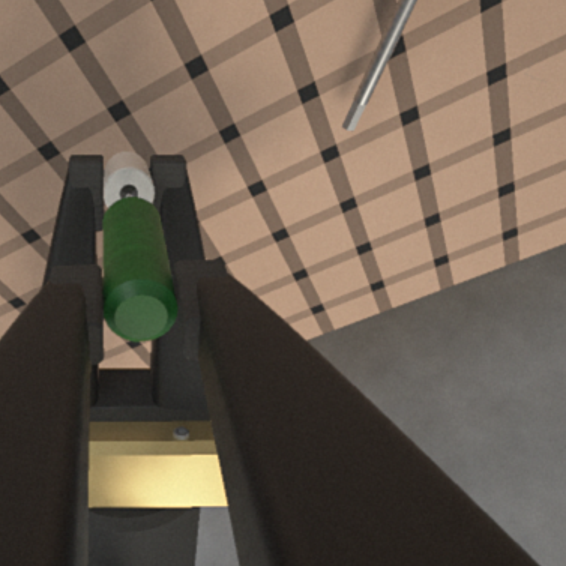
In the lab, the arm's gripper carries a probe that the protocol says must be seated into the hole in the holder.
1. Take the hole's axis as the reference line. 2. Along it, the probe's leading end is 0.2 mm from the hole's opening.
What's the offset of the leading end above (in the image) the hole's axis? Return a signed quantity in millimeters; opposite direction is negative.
-0.2
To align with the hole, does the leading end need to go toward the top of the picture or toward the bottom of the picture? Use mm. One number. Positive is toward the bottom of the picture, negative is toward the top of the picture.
-0.2
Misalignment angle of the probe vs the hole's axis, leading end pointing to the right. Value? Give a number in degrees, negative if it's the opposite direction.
-1
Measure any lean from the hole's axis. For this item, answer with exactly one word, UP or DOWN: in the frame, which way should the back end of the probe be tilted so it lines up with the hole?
UP
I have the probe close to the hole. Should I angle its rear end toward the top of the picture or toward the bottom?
Top
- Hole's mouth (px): (128, 193)
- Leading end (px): (128, 194)
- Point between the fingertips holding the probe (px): (137, 281)
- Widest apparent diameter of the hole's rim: 19 px
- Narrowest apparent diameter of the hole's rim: 18 px
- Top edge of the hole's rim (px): (128, 184)
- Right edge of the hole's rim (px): (138, 193)
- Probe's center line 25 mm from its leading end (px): (133, 239)
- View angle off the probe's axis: 22°
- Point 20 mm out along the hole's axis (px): (131, 214)
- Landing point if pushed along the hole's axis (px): (128, 194)
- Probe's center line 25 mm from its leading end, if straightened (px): (132, 221)
